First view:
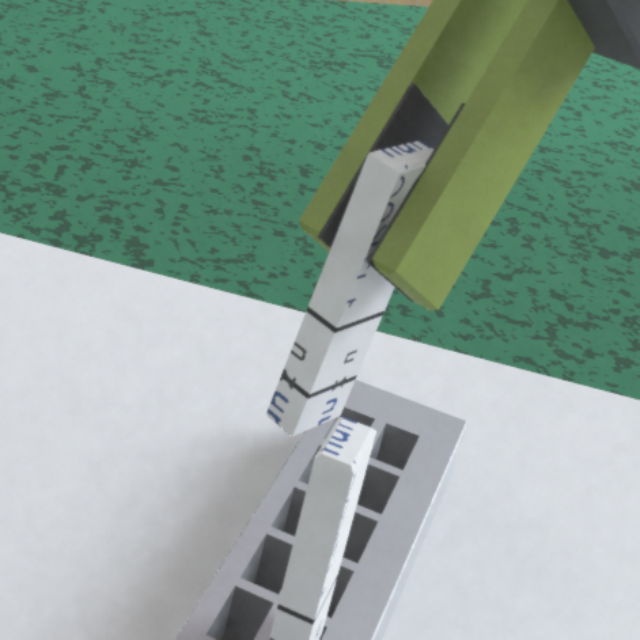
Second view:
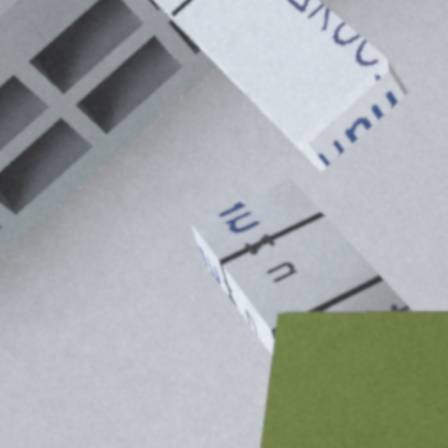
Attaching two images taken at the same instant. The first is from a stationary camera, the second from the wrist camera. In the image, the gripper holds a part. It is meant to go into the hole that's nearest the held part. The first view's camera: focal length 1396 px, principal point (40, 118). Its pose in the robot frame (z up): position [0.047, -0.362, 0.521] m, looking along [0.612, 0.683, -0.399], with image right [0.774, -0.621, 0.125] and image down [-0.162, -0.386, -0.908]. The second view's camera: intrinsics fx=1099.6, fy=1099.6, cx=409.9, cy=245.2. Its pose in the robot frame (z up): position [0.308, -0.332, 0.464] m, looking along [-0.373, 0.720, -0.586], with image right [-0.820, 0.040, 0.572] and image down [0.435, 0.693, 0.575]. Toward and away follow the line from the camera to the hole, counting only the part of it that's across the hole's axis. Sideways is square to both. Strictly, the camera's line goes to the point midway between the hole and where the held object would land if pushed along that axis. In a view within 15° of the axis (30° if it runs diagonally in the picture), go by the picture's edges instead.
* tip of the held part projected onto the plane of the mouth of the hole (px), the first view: (267, 561)
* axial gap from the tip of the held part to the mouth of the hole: 39.5 mm
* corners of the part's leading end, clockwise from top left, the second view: (196, 222), (283, 182), (291, 212), (205, 252)
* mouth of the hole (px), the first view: (272, 563)
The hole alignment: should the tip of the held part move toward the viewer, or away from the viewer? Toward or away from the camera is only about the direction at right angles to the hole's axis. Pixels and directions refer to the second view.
toward
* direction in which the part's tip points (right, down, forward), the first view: [-0.24, 0.87, 0.43]
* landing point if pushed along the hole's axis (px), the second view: (134, 89)
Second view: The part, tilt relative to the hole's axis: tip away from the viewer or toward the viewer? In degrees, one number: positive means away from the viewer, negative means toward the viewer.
+7
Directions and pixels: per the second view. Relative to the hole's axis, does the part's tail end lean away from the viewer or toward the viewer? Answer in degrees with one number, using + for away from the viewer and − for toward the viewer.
-7
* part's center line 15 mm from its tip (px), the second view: (288, 270)
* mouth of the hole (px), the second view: (130, 85)
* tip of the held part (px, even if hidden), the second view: (245, 217)
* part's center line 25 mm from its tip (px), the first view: (340, 324)
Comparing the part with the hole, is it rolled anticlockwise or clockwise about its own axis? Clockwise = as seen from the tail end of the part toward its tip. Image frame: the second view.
clockwise
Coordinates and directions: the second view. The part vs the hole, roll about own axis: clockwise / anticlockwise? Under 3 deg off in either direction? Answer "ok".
clockwise
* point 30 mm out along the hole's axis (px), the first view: (298, 455)
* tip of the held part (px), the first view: (302, 418)
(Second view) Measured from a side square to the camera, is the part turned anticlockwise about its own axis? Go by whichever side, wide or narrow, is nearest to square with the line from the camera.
no
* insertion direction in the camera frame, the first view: [-0.13, 0.91, 0.40]
